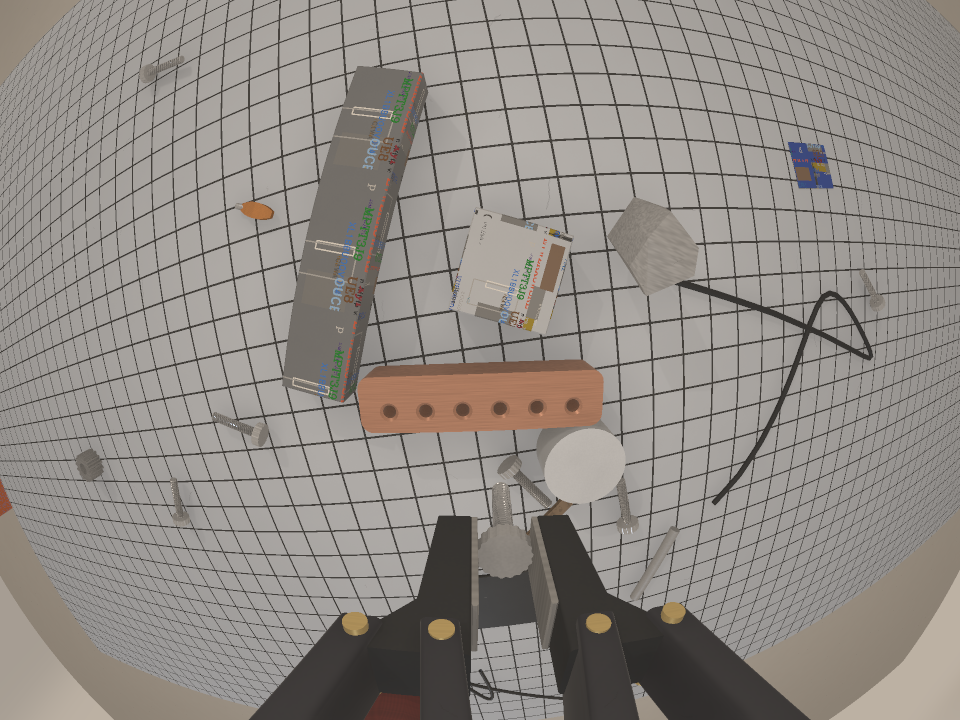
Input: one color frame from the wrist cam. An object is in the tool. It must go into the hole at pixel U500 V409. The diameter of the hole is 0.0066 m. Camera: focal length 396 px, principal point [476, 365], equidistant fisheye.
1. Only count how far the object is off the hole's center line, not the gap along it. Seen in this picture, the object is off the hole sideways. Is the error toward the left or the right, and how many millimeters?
Toward the left, 5 mm
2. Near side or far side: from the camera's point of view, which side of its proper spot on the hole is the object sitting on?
Far side
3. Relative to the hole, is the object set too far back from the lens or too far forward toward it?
Too far back from the lens, 6 mm.
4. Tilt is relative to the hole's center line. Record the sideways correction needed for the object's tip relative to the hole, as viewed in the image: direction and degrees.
Left, 1.5°
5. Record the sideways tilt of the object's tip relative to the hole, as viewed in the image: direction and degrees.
Right, 1.5°
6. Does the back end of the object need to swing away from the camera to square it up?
Yes
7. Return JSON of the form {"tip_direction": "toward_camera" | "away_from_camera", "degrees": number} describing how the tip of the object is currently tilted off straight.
{"tip_direction": "away_from_camera", "degrees": 3.1}
